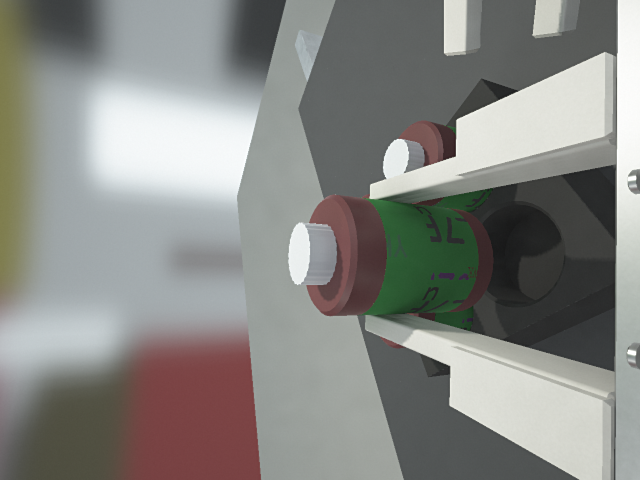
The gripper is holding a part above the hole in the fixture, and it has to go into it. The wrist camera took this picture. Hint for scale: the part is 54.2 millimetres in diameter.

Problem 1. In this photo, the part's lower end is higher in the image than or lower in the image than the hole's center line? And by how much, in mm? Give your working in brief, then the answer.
Leading end at (452, 260), hole at (509, 253)
Gap along the axis ≈ 44.2 mm
Pushed straight in, it lands at (509, 262)
Its miss has a component of 8.7 px toward the bottom of the picture
Scale that way ≈ 1.7 px/mm
Offset = 8.7 / 1.7 = 5.1 mm
Final answer: 5.1 mm lower
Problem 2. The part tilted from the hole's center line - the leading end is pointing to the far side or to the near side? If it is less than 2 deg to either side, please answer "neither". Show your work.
If it were straight, the part would be seen about 45° from end-on
It's seen about 45° from end-on
Its tail end leans 45 - 45 = 0°
Final answer: neither
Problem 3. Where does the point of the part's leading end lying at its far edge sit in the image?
(421, 258)
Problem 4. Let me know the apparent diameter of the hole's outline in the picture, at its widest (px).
100
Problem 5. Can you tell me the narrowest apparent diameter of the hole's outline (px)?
91
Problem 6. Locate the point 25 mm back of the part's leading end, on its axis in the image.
(415, 258)
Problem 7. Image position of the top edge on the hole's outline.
(511, 204)
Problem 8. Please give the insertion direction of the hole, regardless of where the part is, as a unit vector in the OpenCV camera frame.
[0.92, 0.06, 0.40]
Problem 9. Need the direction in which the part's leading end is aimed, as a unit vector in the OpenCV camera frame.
[0.92, 0.06, 0.40]
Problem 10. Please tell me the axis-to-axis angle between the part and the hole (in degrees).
0
